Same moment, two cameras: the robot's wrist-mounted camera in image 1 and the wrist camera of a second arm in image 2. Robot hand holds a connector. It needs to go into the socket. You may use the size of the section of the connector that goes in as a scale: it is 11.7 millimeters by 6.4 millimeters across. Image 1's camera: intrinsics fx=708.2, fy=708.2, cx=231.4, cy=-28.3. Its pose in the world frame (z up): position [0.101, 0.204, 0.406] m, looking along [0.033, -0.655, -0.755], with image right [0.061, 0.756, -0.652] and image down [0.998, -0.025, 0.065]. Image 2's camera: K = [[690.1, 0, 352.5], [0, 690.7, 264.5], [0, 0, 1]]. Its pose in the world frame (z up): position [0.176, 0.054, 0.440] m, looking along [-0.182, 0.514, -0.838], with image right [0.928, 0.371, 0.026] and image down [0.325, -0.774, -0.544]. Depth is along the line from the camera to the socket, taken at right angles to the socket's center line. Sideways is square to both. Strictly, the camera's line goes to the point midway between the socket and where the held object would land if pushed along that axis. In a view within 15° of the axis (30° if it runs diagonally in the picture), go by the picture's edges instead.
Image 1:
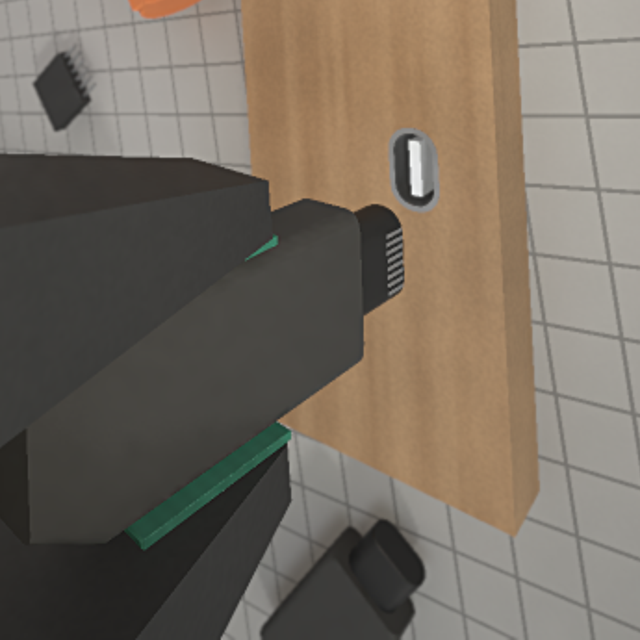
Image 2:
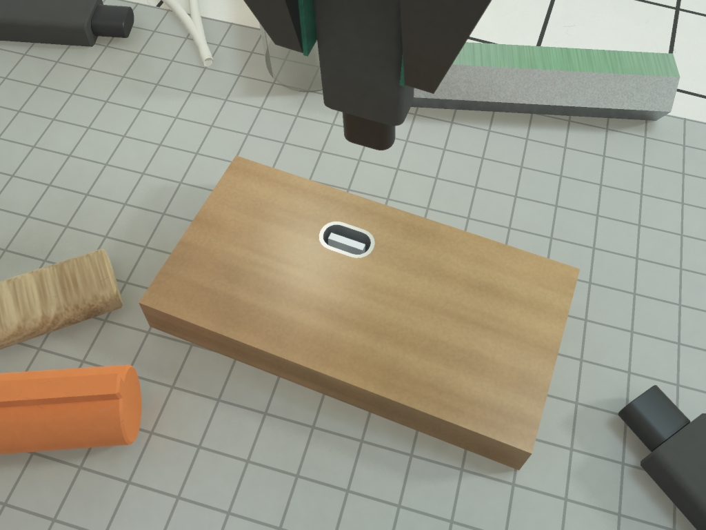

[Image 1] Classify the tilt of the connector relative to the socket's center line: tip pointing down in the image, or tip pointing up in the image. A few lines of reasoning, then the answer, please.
Tip at [382, 249]
50 mm back along its center line: [33, 439]
If it were straight, that would be at [61, 485]
The difference has a component of 54.6 px up in the image
At about 14.23 px/mm, that's 54.6 / 14.23 = 3.8 mm
Its tail end leans asin(3.8 / 50) = 4° that way, so its tip points down in the image
Answer: down
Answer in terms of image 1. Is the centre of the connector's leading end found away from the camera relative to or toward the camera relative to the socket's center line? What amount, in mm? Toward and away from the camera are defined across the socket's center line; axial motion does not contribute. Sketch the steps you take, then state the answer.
Image 1: tip at [382, 249], socket at [413, 169]
Image 2: tip at [369, 136], socket at [346, 239]
Let g be the gap along the axis, d the offset away from image 1's camera, and s the offset downward in image 1
s ≈ 6.7 mm
In image 1 it looks 8.9 mm out along the axis: 0.53 g + 0.84 d - 0.04 s = 8.9
In image 2 it looks 23.2 mm out along the axis: 0.58 g - 0.78 d + 0.24 s = 23.2
Solving: g = 28.1 mm, d = -6.8 mm
Answer: toward, 6.8 mm
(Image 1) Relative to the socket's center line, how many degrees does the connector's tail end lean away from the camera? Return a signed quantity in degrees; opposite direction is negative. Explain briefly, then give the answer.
Tip at [382, 249]
50 mm back along its center line: [33, 439]
If it were straight, that would be at [61, 485]
The difference has a component of 11.1 px away from the camera
At about 6.31 px/mm, that's 11.1 / 6.31 = 1.8 mm
Its tail end leans asin(1.8 / 50) = 2° that way, so its tip points toward the camera
Answer: +2
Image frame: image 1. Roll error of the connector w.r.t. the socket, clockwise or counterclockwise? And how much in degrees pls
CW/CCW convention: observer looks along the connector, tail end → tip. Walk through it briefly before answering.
Across its tip, its midline runs from [381, 204] to [384, 294]
Matched to the socket, that would run from [381, 204] to [384, 294]
So it's rolled about 0°
Answer: 0°
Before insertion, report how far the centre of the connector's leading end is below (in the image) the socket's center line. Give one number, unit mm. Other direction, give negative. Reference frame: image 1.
+6.7
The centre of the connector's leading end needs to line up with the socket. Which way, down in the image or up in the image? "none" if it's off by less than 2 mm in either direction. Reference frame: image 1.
up
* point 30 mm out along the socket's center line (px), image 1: [312, 230]
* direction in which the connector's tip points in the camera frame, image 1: [0.71, -0.03, 0.70]
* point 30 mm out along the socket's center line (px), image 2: [349, 159]
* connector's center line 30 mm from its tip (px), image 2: [366, 30]
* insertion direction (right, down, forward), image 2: [-0.03, 0.54, 0.84]
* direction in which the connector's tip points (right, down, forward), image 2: [0.04, 0.50, 0.87]
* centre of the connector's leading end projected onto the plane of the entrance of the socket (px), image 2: [364, 212]
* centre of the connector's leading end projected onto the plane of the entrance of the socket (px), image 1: [469, 185]
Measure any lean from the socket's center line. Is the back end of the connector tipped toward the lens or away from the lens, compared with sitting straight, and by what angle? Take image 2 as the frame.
Toward the lens, 3°
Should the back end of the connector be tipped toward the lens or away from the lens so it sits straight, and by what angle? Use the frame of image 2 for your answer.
Away from the lens, 3°
